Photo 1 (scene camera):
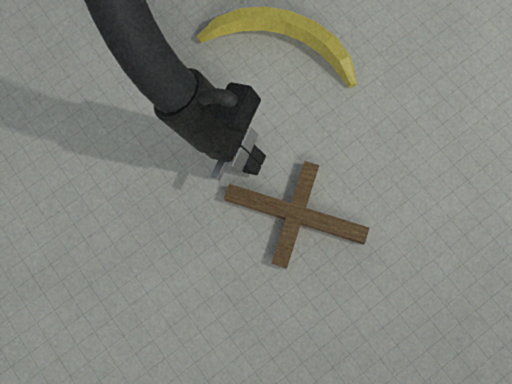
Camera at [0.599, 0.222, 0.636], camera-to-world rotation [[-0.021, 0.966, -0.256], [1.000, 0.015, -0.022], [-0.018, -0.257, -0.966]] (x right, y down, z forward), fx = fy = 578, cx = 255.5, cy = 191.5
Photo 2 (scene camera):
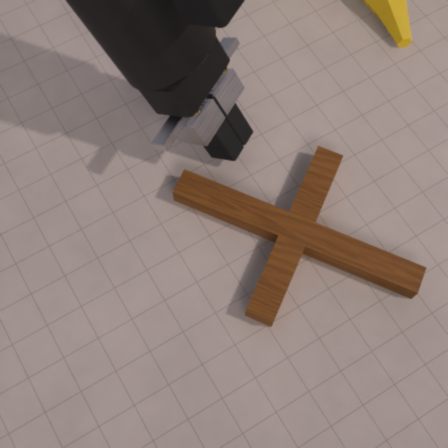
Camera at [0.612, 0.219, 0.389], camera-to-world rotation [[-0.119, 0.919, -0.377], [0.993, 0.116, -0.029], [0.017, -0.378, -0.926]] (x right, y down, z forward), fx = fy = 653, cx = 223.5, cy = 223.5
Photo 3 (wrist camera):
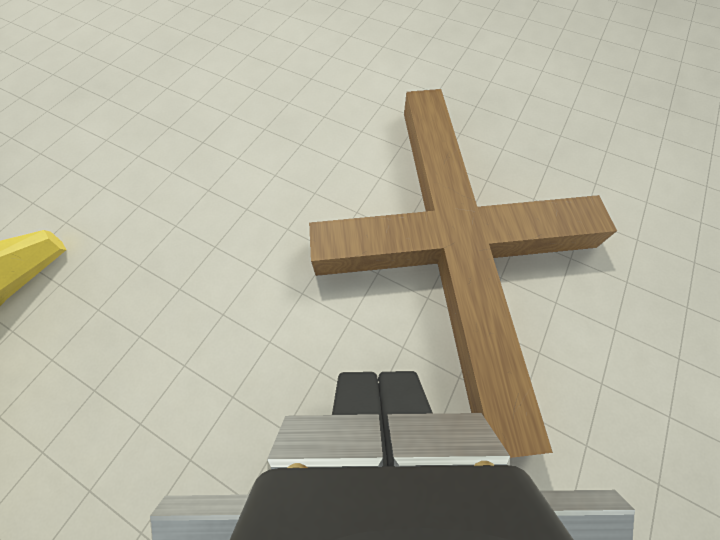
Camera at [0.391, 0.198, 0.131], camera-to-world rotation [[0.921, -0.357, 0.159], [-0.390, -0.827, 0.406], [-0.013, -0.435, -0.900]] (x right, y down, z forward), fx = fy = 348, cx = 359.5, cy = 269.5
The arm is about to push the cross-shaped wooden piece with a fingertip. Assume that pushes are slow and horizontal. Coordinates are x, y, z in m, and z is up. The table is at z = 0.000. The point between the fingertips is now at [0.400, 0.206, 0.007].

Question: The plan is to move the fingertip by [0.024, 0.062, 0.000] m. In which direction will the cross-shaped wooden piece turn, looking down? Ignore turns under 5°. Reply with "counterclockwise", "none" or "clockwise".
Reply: clockwise

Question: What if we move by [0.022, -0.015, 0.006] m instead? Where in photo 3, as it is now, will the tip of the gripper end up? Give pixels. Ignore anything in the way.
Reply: [462, 418]

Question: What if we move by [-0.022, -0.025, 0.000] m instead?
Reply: [344, 513]
